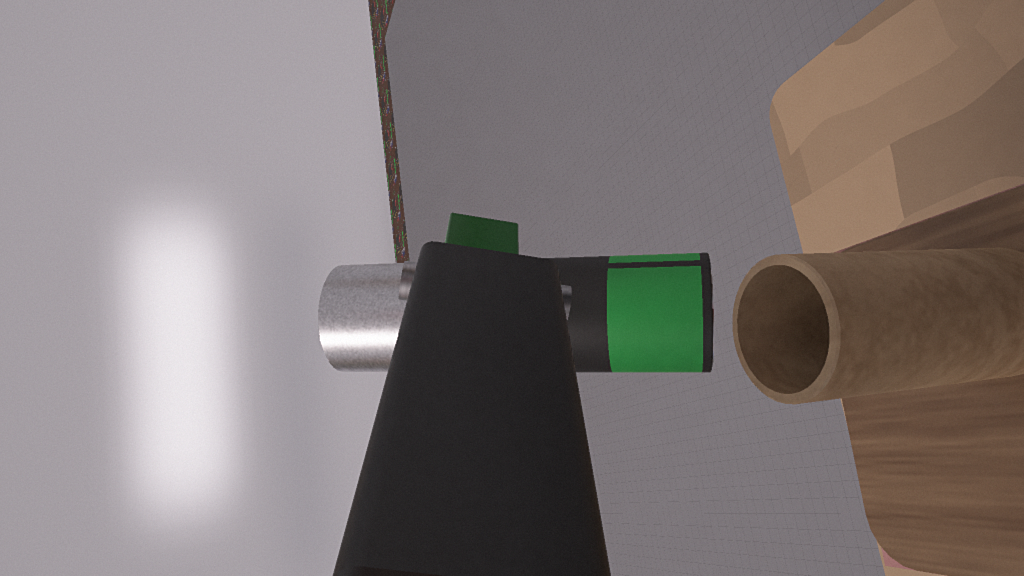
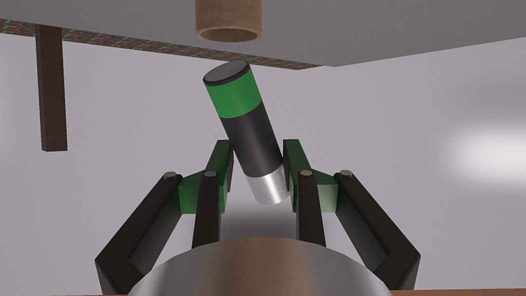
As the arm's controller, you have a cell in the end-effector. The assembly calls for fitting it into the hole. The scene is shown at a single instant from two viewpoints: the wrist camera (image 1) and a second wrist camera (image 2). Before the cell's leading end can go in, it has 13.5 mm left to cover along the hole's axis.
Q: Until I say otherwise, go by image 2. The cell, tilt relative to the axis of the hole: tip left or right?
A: left
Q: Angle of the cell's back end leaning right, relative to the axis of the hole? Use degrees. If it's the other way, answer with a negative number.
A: 20.2
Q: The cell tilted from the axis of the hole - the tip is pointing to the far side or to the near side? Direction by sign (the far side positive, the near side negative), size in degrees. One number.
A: -27.7
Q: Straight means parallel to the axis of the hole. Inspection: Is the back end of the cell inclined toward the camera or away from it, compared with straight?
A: The back end is inclined 27.7° away from the camera.
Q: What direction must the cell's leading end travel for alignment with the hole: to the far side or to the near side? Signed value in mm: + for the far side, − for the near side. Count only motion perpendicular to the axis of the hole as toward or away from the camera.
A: -3.7
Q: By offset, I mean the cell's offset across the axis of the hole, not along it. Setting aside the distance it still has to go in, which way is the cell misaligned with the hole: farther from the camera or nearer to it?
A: Farther
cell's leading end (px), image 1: (710,312)
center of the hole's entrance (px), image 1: (779,329)
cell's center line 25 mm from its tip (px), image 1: (569,314)
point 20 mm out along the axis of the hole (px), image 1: (685,336)
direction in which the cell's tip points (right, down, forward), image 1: [0.98, -0.02, -0.22]
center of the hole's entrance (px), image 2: (229,35)
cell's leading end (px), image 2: (225,70)
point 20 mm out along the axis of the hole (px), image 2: (229,85)
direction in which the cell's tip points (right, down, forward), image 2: [-0.31, -0.79, -0.53]
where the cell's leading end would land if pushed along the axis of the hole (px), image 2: (224,37)
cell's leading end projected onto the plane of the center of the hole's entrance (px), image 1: (772,308)
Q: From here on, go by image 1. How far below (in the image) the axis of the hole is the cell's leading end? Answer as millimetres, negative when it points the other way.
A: -3.9
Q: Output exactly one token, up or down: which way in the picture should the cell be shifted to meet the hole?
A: down
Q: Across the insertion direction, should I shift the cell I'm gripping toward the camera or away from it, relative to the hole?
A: I should shift it toward the camera.
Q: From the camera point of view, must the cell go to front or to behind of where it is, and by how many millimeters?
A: To front, 1.4 mm
